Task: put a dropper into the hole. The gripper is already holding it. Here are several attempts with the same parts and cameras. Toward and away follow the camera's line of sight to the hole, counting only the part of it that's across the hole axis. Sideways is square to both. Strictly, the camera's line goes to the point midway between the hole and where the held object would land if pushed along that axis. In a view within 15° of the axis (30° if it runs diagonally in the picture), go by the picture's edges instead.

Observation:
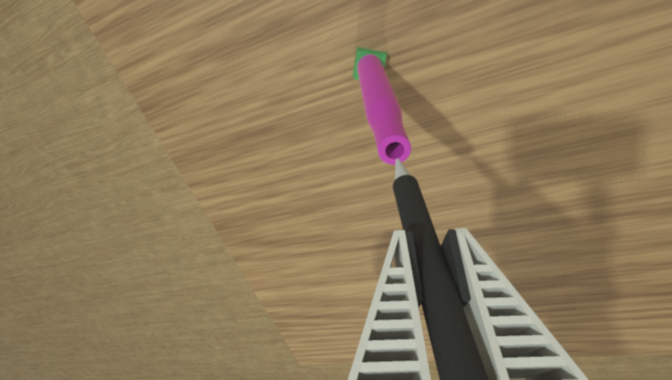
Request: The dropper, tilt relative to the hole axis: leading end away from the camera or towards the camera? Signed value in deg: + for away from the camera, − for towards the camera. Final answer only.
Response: 0
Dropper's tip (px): (397, 160)
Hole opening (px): (394, 150)
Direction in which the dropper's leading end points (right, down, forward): [-0.01, -0.54, 0.84]

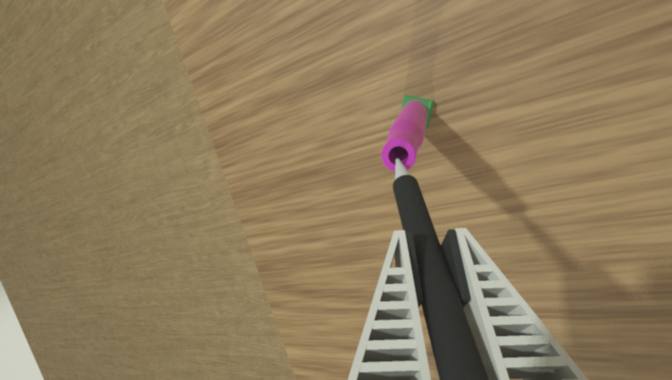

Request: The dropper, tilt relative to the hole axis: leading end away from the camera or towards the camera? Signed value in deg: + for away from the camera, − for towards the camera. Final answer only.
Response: -10
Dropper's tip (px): (397, 160)
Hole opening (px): (398, 156)
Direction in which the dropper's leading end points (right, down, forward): [-0.01, -0.54, 0.84]

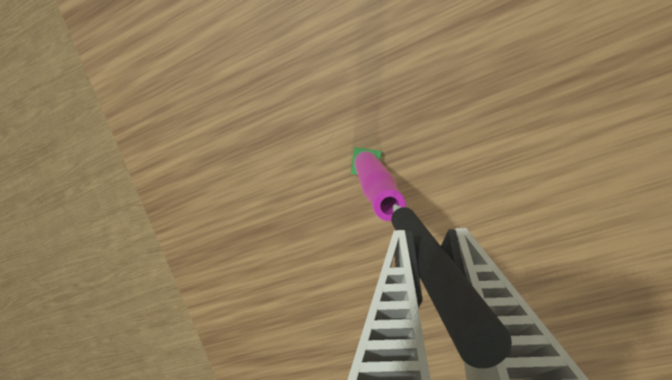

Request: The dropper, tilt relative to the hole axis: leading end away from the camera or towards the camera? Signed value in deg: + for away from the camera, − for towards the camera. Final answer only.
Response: 0
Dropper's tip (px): (395, 206)
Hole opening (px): (389, 205)
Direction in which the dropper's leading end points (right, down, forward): [-0.01, -0.19, 0.98]

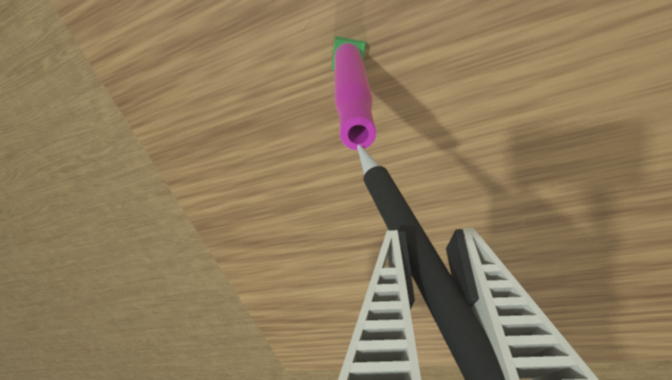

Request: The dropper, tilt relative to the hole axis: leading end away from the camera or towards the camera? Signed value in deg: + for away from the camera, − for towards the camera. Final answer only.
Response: -11
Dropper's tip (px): (359, 146)
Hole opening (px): (358, 134)
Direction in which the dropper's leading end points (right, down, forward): [-0.27, -0.62, 0.73]

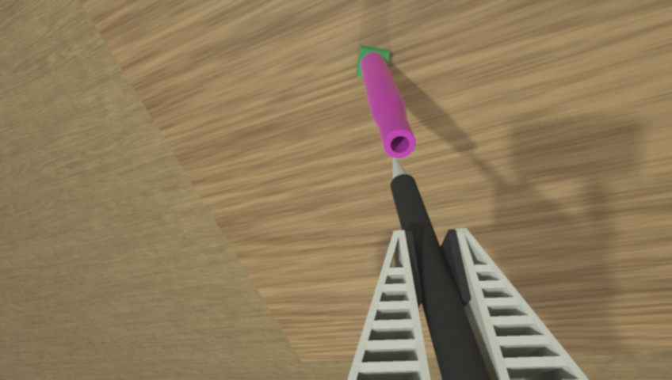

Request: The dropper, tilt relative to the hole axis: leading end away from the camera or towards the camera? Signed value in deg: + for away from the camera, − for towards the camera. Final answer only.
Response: -1
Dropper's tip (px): (394, 159)
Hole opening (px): (399, 144)
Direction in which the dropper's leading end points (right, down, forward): [-0.03, -0.54, 0.84]

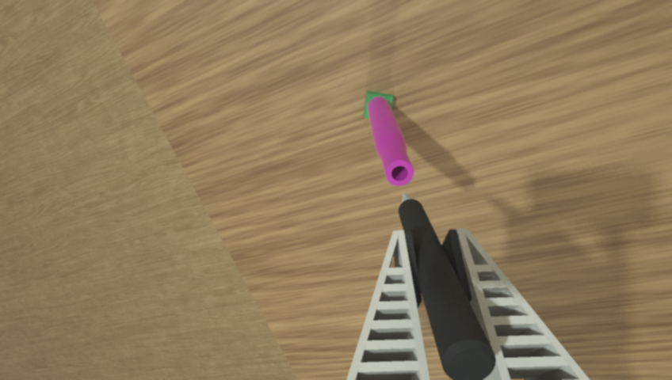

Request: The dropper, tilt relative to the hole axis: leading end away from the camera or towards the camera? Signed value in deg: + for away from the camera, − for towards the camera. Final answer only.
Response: 10
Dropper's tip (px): (404, 194)
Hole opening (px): (399, 173)
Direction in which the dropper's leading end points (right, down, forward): [0.05, -0.27, 0.96]

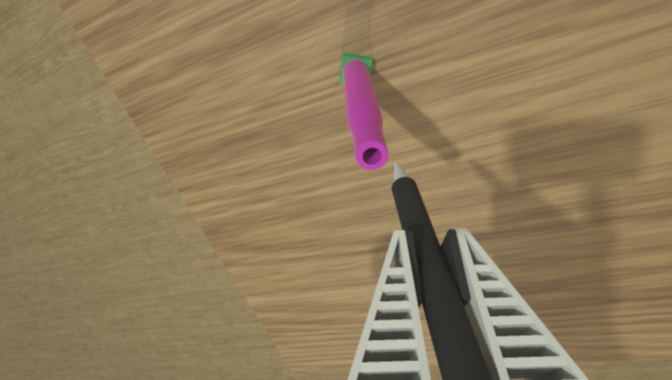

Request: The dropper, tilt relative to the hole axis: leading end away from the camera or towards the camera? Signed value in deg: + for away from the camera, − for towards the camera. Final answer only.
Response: 1
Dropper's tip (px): (396, 163)
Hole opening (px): (372, 156)
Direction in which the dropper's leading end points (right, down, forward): [-0.02, -0.51, 0.86]

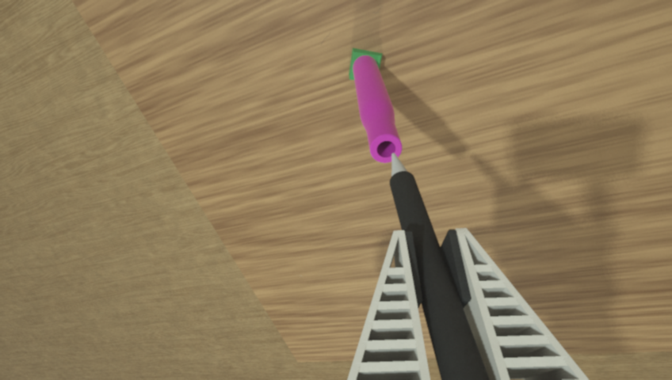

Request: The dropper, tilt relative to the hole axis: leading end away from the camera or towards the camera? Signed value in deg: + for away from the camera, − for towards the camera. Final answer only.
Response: -3
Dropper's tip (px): (393, 154)
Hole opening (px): (386, 149)
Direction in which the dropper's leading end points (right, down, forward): [-0.04, -0.57, 0.82]
